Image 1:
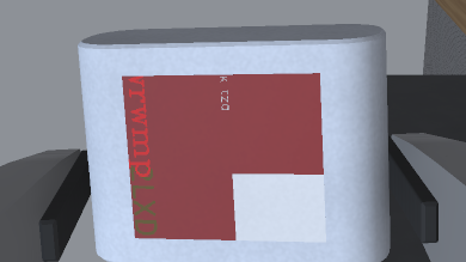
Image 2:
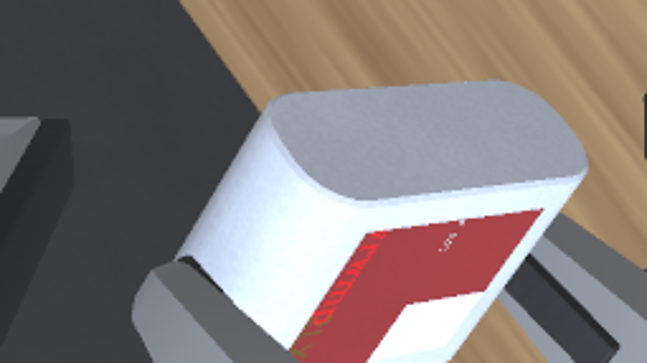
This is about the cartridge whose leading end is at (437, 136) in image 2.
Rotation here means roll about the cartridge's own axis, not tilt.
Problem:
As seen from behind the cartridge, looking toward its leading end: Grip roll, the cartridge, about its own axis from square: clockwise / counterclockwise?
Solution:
counterclockwise
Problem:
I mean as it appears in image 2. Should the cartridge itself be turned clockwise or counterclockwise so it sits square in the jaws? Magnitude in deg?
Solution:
counterclockwise, 12°
